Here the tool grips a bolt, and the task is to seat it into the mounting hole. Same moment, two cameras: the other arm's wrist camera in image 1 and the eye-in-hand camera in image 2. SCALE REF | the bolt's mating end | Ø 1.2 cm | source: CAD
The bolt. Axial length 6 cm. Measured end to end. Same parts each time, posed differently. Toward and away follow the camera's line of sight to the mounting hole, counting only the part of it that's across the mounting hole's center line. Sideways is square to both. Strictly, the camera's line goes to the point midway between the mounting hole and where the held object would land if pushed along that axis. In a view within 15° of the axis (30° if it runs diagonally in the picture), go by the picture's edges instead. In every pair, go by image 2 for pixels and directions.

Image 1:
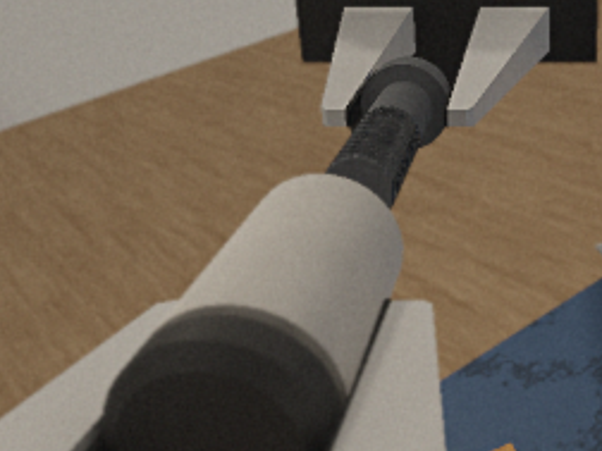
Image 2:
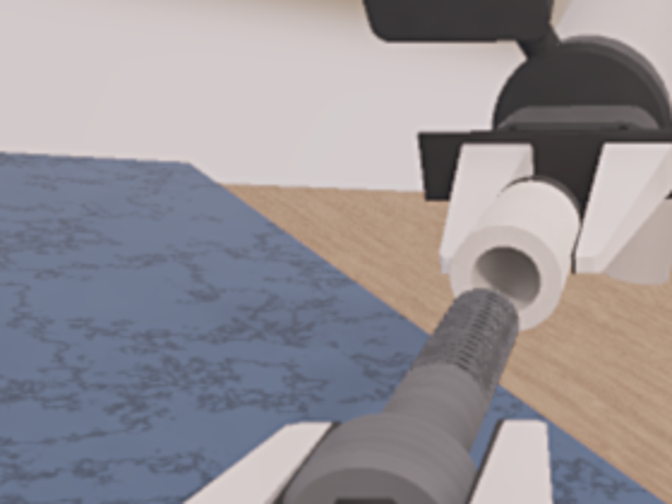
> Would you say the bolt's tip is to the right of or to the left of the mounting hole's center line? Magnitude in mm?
0 mm

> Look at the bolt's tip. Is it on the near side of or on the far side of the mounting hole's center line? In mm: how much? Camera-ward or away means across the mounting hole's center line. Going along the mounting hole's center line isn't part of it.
0 mm

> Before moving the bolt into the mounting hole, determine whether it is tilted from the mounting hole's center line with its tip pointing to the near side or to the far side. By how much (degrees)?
0.0°

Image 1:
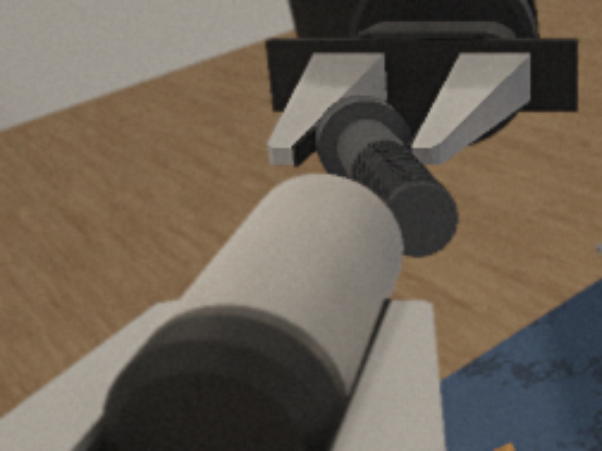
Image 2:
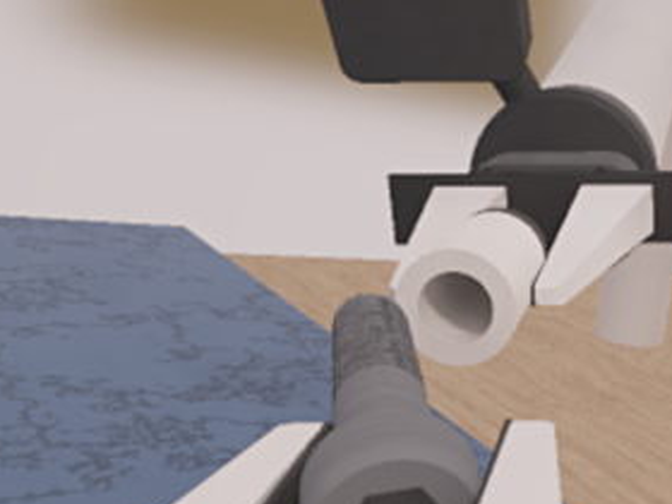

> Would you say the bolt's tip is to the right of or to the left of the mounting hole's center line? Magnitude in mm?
left, 11 mm

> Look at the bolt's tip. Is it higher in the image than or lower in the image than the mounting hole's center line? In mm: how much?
0 mm

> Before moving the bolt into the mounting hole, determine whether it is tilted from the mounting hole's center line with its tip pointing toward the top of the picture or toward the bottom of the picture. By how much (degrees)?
up, 4.2°

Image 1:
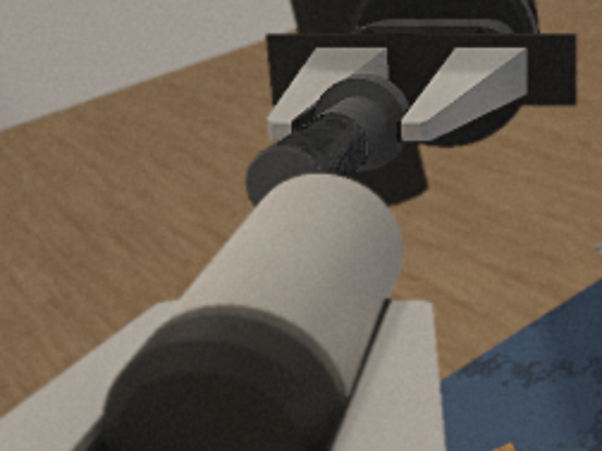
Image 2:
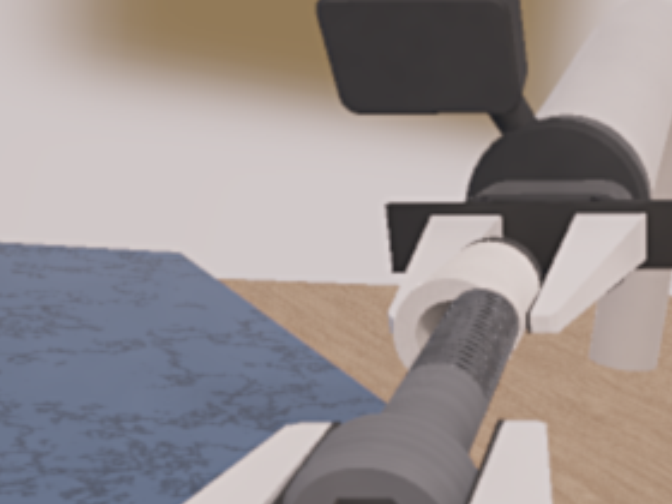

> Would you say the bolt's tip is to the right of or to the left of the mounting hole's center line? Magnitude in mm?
right, 8 mm

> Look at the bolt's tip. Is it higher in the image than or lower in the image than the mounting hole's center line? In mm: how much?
higher, 5 mm

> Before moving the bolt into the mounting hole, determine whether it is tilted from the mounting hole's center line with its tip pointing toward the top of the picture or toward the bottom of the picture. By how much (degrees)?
up, 6.2°
